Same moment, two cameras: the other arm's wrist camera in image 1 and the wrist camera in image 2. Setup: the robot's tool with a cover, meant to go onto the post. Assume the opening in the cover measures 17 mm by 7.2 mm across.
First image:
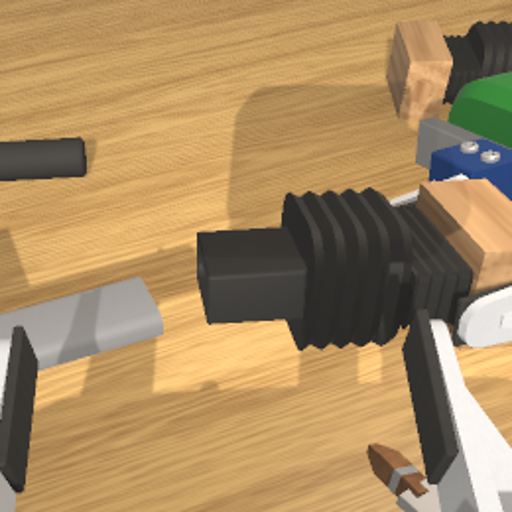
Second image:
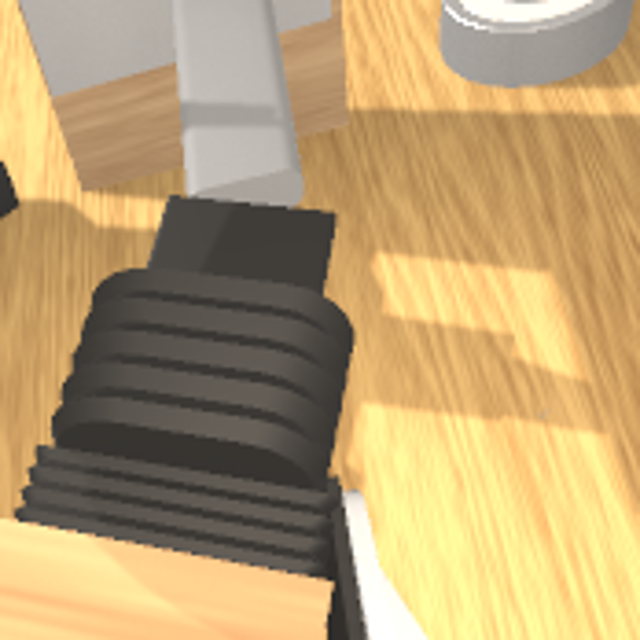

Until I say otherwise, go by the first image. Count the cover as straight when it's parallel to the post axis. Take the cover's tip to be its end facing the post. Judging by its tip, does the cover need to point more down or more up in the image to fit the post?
down

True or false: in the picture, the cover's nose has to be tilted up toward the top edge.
False

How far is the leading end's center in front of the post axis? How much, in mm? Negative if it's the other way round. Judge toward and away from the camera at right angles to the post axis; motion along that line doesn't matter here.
2.8

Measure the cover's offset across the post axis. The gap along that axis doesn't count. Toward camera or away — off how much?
2.8 mm toward the camera.

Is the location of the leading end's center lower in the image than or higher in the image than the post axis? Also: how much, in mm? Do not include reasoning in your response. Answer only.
Higher, 3.0 mm

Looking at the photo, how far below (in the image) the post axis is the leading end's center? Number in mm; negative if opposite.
-3.0

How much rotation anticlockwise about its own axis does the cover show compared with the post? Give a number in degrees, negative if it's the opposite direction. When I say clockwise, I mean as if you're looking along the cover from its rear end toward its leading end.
-11.1

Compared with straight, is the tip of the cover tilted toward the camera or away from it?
The tip is tilted 10.5° away from the camera.

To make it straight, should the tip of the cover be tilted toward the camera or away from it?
The tip should be tilted 10.5° toward the camera.
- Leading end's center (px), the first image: [201, 276]
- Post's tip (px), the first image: [150, 305]
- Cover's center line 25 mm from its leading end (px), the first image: [310, 270]
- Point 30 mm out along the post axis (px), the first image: [269, 271]
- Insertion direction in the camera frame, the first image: [-0.94, 0.28, -0.18]
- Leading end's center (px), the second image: [248, 236]
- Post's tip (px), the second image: [245, 199]
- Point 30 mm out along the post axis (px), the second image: [264, 352]
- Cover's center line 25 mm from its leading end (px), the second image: [210, 384]
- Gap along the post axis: 12.6 mm
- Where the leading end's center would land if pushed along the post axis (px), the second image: [241, 176]
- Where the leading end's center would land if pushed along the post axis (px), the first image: [149, 291]
